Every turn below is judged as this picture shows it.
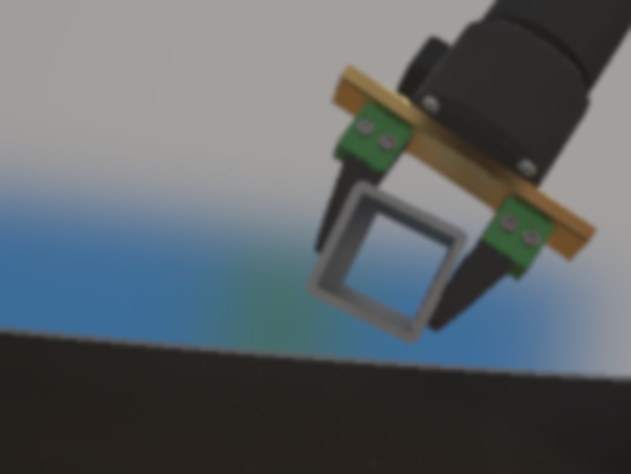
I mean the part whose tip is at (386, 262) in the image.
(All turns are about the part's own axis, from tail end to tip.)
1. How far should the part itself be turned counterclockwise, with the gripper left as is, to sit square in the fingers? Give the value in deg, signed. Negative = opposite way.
-7.5
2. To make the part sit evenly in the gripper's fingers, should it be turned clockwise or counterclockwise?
Clockwise
